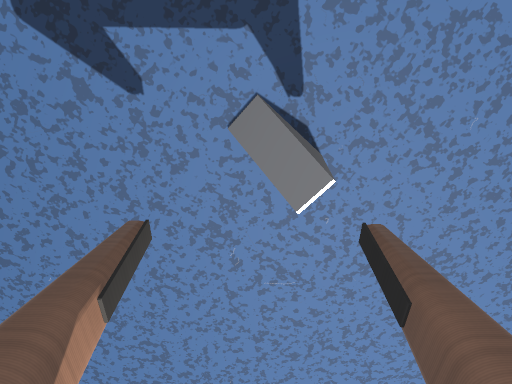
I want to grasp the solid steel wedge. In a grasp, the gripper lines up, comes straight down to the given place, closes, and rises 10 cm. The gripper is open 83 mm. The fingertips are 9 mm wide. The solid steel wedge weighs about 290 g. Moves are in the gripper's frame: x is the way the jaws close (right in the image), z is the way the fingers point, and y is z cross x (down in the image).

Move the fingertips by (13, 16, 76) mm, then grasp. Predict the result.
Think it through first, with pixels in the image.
Open fingertips: (212, 183) and (341, 185)
Their height above the table: 15 mm
Way in: clear.
The fingers overlap it by 27 mm from their tips.
They meet a corner or a slope.
That's too steep for friction to hold.
Answer: It slips out as the fingers close.
